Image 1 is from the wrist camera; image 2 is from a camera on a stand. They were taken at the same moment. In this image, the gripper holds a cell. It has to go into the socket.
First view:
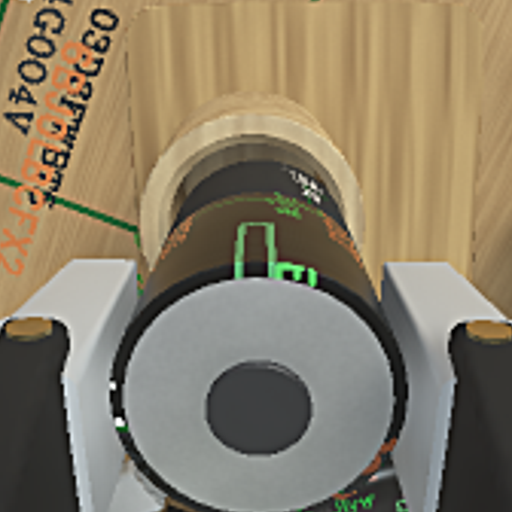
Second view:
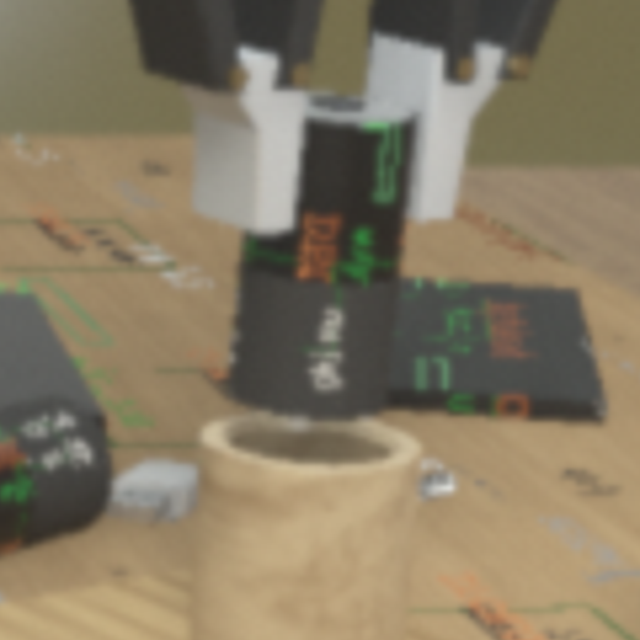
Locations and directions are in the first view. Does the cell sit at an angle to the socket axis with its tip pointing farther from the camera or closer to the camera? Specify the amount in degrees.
1 deg farther

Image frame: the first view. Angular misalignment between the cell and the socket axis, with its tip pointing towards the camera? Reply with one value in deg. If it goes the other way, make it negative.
-1

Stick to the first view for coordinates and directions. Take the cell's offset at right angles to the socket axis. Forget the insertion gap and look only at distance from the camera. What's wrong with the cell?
Too far from the camera.

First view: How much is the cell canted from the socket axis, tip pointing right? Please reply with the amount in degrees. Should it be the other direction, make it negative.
1

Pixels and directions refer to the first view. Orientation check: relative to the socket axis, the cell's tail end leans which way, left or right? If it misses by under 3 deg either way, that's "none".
none
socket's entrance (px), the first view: (252, 227)
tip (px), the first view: (259, 246)
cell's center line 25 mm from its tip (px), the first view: (259, 292)
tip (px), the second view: (305, 400)
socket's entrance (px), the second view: (311, 440)
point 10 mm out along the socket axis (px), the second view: (314, 393)
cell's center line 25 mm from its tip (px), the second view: (318, 281)
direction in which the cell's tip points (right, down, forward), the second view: [-0.07, 0.96, 0.29]
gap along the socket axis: 8.4 mm
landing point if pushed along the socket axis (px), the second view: (302, 439)
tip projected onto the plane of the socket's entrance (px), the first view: (258, 233)

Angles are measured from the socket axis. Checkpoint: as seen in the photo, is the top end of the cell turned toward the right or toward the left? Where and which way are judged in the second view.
right

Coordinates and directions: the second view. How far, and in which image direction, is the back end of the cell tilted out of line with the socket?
2° to the right
